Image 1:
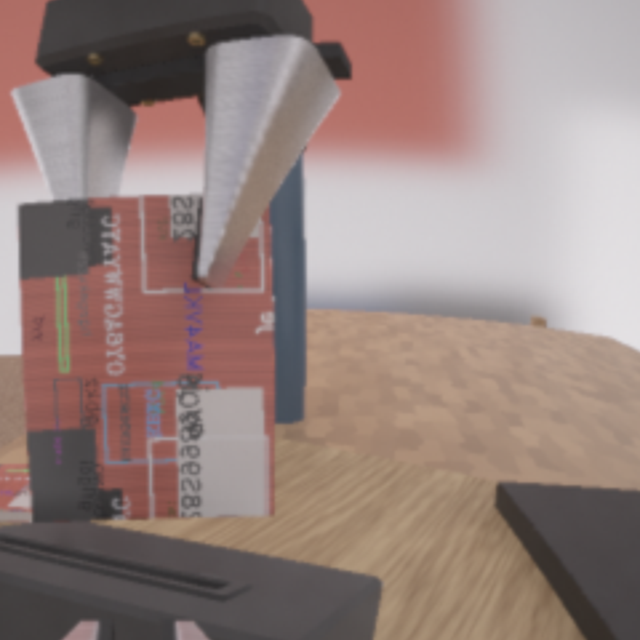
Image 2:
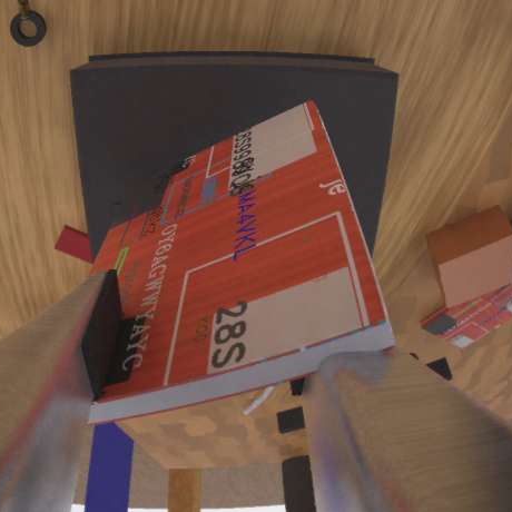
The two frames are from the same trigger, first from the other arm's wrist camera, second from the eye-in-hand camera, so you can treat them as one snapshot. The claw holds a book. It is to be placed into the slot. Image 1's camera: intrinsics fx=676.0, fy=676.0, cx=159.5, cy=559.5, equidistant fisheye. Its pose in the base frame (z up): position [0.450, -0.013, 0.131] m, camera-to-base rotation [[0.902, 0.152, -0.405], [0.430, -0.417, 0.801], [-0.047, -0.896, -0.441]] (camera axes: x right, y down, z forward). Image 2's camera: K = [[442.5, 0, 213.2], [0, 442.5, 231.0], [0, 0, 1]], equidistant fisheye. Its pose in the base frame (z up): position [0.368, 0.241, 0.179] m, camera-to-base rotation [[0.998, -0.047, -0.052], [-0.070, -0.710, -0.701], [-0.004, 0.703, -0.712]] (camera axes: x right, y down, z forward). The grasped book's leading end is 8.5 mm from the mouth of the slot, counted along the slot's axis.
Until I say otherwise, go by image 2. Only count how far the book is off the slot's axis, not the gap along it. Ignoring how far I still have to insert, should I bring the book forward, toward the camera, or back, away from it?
I should bring it back.

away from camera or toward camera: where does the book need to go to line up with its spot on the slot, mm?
away from camera, 31.5 mm

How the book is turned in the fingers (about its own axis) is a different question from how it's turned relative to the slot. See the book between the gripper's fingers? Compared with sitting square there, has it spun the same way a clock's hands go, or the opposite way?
It has spun the opposite way to a clock's hands, by 29.5°.

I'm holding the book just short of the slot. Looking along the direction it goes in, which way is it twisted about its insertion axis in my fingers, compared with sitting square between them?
Counterclockwise

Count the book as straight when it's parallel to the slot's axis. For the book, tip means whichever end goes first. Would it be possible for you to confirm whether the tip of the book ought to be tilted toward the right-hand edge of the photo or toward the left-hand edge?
It ought to be tilted toward the left-hand edge.

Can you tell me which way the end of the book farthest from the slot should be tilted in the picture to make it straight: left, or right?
Right

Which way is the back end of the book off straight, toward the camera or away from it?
Away from the camera, by 7.1°.

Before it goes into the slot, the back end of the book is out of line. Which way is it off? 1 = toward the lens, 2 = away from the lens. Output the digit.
2

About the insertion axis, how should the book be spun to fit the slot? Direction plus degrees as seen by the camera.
CW 29.2°

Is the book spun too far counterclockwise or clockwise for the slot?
Counterclockwise
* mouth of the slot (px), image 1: (93, 557)
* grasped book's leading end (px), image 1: (153, 516)
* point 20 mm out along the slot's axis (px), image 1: (99, 482)
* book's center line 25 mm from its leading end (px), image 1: (150, 433)
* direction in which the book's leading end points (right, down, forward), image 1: [0.03, 0.96, 0.27]
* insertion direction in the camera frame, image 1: [-0.10, 0.98, 0.20]
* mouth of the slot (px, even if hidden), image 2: (220, 224)
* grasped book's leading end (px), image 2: (219, 153)
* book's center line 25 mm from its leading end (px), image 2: (213, 189)
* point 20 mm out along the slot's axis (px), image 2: (220, 250)
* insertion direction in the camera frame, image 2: [0.00, -0.46, 0.89]
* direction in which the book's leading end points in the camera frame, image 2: [0.08, -0.57, 0.82]
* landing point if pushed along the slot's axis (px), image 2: (219, 146)
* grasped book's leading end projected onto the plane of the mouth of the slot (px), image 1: (150, 544)

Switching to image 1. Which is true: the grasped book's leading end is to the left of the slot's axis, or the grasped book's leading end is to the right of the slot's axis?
right

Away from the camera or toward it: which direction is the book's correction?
Toward the camera.

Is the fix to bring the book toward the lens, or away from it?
Toward the lens, 27.3 mm.
